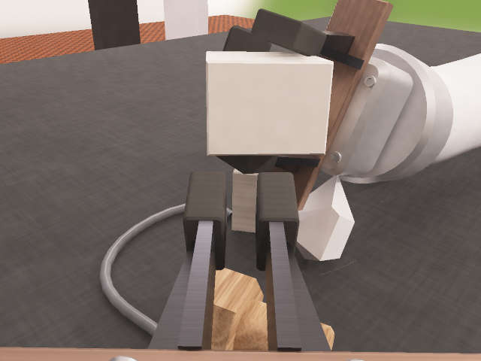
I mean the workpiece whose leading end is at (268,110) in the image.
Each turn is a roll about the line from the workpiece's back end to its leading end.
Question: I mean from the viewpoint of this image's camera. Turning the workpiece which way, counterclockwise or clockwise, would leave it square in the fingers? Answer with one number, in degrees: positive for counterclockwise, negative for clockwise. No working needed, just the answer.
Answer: -19
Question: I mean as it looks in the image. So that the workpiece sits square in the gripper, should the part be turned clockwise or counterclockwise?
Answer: clockwise
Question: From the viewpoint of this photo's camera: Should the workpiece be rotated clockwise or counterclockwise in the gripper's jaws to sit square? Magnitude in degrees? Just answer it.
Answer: clockwise, 19°
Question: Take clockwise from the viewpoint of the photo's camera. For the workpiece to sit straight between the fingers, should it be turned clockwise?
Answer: yes
